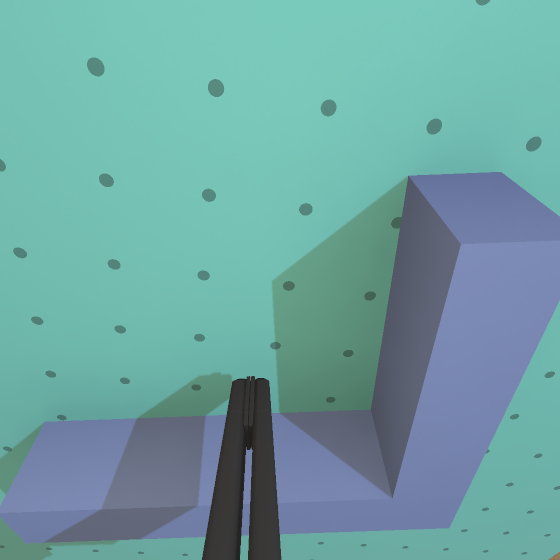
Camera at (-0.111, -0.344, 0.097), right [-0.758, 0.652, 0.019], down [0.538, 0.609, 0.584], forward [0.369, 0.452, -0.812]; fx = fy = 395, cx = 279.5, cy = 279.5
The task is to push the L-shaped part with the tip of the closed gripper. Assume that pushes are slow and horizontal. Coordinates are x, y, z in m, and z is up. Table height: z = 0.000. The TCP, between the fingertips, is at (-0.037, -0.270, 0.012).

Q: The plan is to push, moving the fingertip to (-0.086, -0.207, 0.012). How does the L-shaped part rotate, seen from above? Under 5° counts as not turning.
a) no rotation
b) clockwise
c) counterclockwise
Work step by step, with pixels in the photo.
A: The push goes from (252, 388) to (475, 414).
In the photo, it goes mostly right.
The center of mass is at (302, 434). Projected to the push's height, it's at (301, 422).
The push's line passes above the center of mass.
Pushing right, above the center of mass, turns it clockwise.
Answer: b
